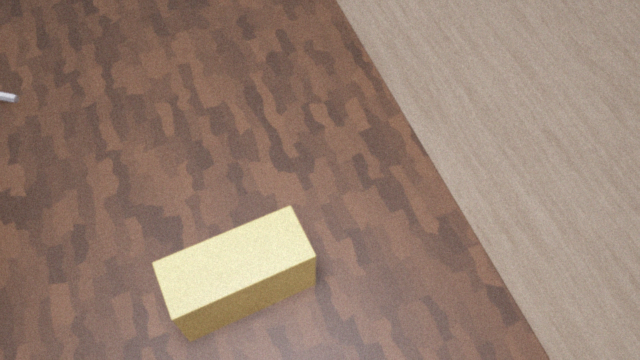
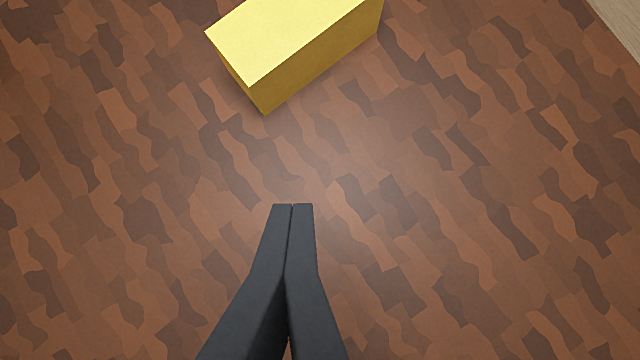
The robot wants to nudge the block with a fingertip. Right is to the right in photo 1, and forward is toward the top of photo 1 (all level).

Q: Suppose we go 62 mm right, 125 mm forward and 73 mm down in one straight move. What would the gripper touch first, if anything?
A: Nothing
